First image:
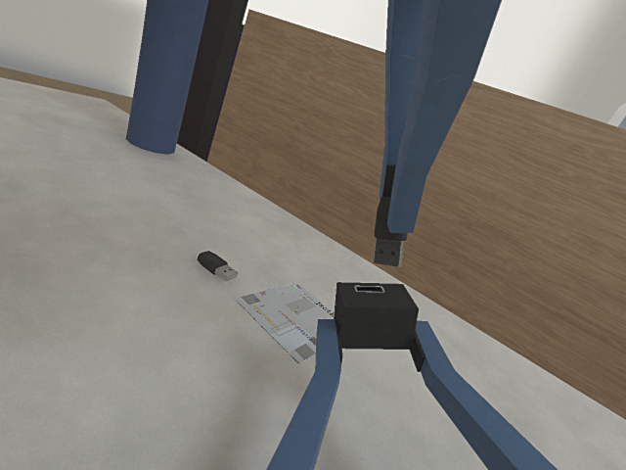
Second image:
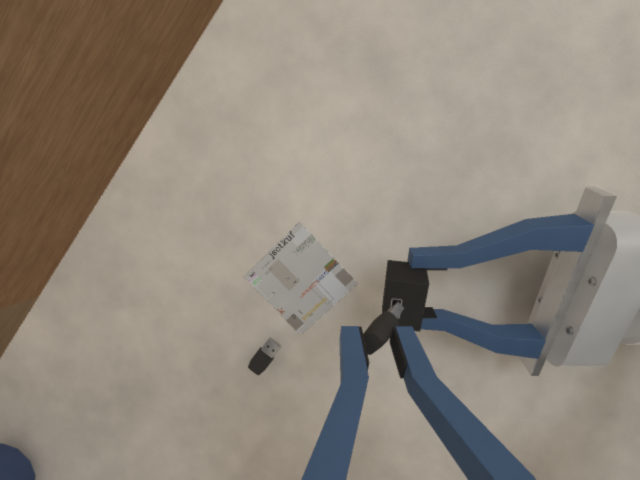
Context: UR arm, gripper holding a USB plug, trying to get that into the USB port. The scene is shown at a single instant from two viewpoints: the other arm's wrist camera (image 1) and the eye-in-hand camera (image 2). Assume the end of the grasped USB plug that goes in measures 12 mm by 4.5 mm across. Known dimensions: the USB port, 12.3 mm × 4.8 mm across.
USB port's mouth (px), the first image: (369,289)
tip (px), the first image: (387,265)
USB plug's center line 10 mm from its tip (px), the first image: (389,243)
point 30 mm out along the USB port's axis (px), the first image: (377,227)
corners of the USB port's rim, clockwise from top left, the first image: (355,286), (381,286), (383,291), (357,291)
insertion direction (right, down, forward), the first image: [-0.05, 0.94, 0.34]
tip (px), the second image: (393,310)
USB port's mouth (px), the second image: (395,308)
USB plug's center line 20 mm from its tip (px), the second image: (379,331)
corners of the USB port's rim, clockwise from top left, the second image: (392,299), (401,300), (398,317), (390,316)
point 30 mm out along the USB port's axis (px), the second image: (396,347)
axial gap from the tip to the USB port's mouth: 11.6 mm
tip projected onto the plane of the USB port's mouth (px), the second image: (393,297)
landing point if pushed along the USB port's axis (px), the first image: (383,287)
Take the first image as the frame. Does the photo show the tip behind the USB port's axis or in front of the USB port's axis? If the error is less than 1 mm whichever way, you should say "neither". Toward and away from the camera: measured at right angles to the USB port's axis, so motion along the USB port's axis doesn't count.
behind
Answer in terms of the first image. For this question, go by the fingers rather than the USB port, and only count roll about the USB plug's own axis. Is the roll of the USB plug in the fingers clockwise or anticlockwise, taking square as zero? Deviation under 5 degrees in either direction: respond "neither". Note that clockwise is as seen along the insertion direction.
clockwise
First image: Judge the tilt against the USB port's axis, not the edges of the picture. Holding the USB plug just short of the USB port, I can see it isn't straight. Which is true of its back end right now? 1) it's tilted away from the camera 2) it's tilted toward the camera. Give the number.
1
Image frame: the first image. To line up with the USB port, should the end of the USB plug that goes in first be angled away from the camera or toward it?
away
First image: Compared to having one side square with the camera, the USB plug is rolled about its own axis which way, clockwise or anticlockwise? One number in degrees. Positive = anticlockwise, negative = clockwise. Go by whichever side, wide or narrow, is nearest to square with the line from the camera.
-16
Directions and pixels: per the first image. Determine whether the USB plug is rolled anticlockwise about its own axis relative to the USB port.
no
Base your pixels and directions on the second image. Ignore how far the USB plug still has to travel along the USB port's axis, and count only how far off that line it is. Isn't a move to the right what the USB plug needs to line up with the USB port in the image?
Yes
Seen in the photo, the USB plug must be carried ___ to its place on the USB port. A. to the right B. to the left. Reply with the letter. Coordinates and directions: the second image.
A
